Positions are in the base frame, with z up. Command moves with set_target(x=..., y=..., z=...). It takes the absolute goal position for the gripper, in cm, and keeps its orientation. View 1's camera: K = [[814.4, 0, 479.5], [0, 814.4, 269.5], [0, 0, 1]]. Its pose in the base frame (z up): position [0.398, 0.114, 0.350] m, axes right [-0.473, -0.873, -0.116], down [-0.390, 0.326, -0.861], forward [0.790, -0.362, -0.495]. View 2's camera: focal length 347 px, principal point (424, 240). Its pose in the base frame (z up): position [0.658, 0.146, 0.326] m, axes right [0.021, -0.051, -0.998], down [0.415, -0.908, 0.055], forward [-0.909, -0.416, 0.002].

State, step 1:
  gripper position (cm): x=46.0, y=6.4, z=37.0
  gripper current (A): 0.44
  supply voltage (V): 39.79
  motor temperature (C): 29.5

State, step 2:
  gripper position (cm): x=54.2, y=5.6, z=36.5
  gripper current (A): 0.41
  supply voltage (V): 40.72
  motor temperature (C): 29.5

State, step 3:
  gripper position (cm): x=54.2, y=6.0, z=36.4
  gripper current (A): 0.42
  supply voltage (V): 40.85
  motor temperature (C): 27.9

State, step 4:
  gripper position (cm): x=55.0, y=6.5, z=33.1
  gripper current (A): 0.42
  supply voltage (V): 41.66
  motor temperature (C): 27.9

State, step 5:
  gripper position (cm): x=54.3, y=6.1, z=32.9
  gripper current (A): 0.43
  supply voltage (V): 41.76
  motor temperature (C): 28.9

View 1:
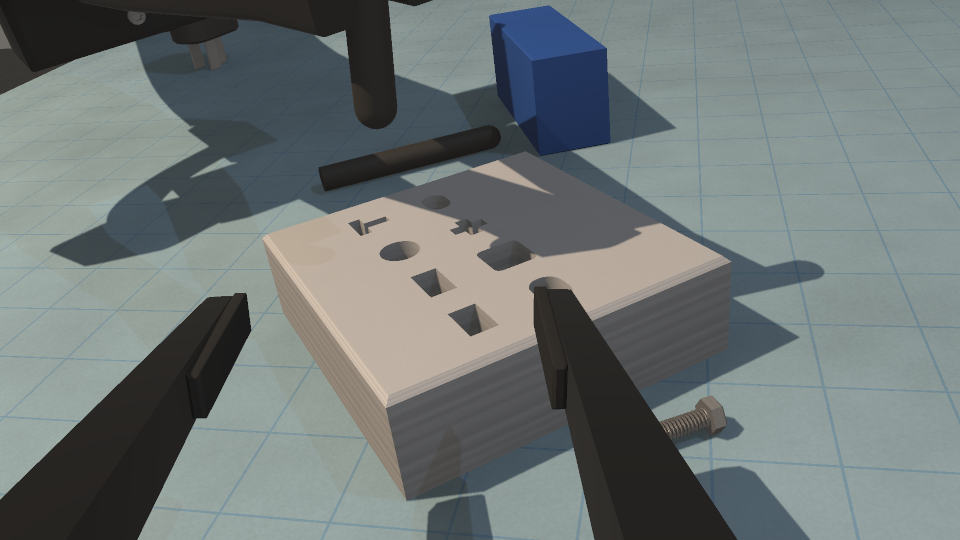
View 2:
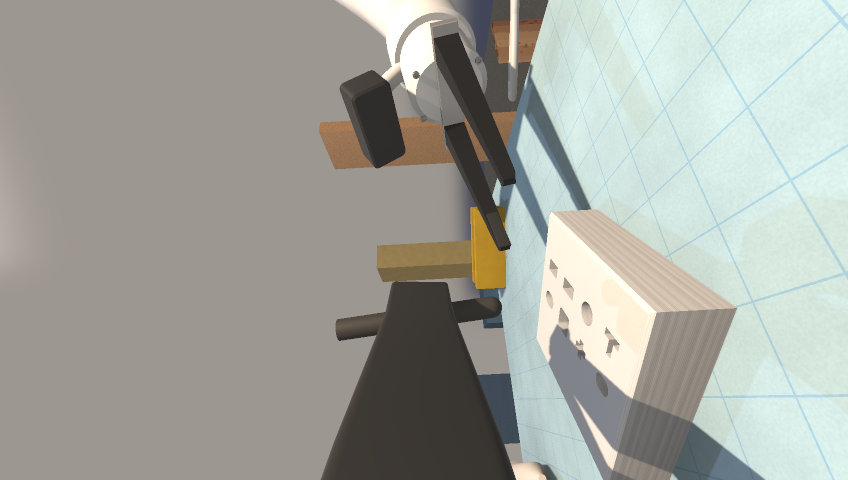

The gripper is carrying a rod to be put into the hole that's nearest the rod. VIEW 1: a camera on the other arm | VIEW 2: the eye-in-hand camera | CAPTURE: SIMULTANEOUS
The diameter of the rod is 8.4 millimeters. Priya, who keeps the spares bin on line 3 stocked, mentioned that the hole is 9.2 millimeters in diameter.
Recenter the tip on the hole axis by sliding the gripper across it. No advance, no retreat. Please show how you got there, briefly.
Now at x=54.3, y=6.1, z=32.9
Move by x=0.6, y=-0.2, z=0.0
x: 54.3 + 0.6 = 54.9
y: 6.1 - 0.2 = 5.9
z: 32.9 + 0.0 = 32.9
=> set_target(x=54.9, y=5.9, z=32.9)
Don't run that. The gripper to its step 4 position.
set_target(x=55.0, y=6.5, z=33.1)
